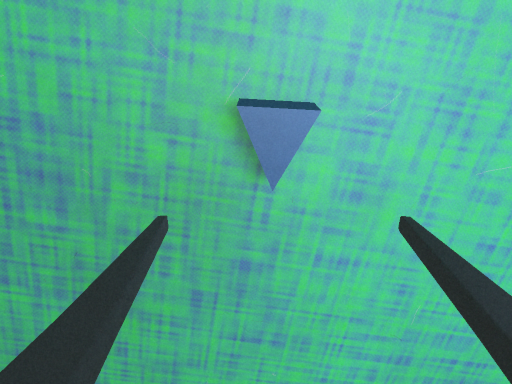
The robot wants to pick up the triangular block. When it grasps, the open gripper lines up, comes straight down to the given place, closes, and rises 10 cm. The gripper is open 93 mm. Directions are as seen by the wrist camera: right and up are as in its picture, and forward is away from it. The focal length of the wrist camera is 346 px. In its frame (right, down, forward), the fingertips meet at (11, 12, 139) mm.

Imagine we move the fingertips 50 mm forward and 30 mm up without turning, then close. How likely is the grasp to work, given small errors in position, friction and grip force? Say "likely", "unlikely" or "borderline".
unlikely
